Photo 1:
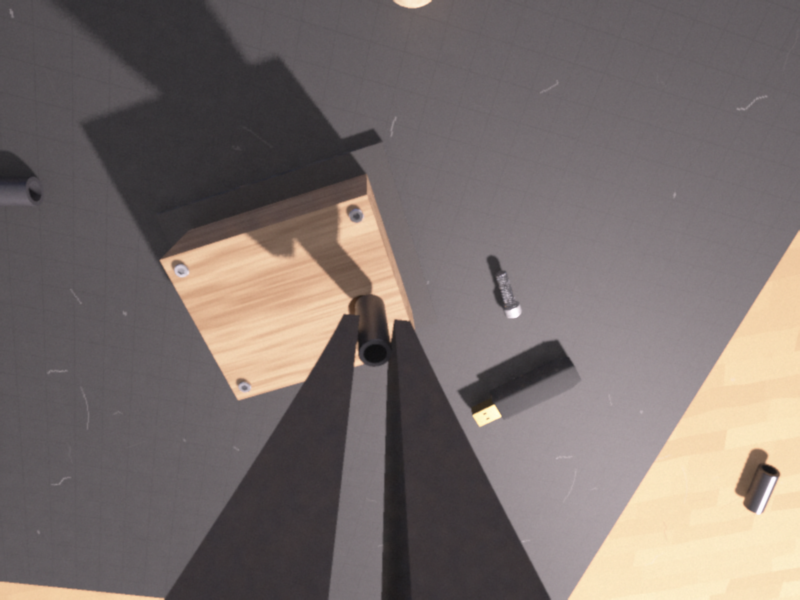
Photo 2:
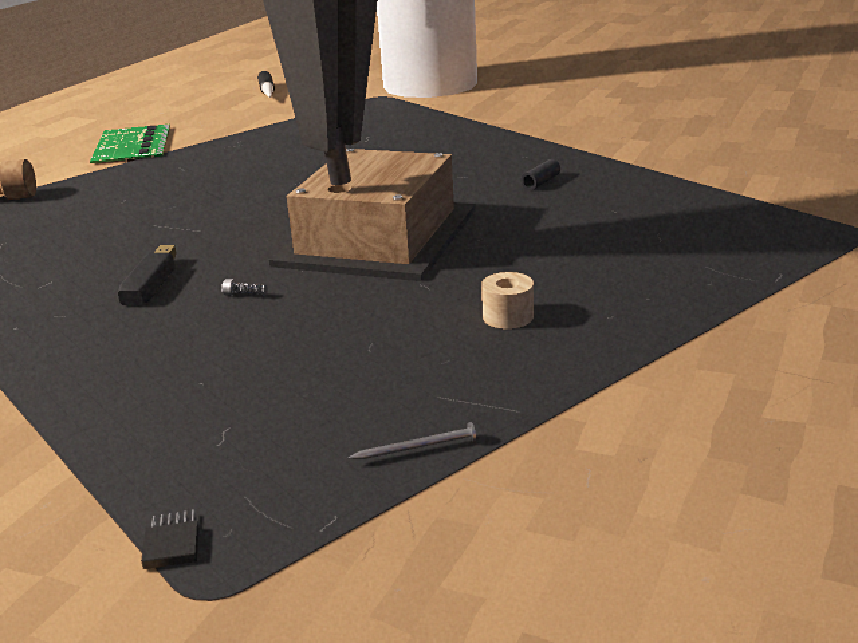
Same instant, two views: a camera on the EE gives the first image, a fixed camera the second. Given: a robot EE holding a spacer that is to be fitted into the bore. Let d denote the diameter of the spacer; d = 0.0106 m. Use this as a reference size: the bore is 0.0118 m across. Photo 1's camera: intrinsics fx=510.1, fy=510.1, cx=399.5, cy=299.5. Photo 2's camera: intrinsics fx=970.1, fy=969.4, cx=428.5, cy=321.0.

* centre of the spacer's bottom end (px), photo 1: (370, 307)
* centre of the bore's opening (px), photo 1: (363, 309)
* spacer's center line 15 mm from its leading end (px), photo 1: (372, 330)
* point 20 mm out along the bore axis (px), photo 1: (363, 337)
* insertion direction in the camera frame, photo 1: [-0.06, -0.44, 0.89]
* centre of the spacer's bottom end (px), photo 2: (340, 181)
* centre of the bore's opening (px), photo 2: (339, 188)
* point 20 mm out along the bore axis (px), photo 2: (335, 149)
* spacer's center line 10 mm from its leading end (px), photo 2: (337, 161)
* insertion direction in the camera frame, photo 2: [0.06, 0.88, 0.47]
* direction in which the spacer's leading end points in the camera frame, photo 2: [0.14, 0.87, 0.47]
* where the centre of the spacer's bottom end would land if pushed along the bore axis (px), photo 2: (341, 191)
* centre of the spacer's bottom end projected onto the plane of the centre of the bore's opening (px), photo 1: (370, 300)
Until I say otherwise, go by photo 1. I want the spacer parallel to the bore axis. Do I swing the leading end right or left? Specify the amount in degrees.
3 degrees right
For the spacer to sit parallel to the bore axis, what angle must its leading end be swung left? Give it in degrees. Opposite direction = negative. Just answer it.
-3
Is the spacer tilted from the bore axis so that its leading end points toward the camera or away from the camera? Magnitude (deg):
4 degrees toward
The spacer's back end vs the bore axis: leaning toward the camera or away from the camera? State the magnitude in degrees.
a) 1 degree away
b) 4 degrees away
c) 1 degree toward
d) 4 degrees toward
b
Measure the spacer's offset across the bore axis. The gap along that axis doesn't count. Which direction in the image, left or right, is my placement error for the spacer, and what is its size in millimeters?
Right, 2.3 mm
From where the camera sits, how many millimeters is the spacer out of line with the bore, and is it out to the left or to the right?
2.3 mm, to the right
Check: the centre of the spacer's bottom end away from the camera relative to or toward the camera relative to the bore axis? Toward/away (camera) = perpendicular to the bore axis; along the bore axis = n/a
toward
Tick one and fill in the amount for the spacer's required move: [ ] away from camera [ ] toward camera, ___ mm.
Away from camera, 3.6 mm
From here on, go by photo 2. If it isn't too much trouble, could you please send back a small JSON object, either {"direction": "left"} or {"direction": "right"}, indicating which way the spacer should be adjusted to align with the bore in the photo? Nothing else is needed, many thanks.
{"direction": "left"}
